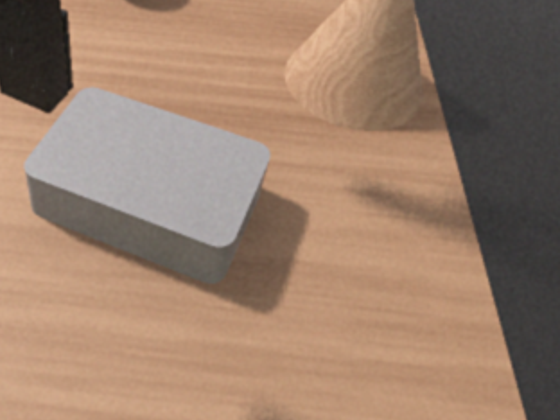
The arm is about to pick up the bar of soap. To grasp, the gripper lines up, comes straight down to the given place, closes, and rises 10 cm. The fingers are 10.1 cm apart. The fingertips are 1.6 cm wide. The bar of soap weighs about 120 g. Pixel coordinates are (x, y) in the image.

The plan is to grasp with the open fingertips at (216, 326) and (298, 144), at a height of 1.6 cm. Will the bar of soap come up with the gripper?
No.
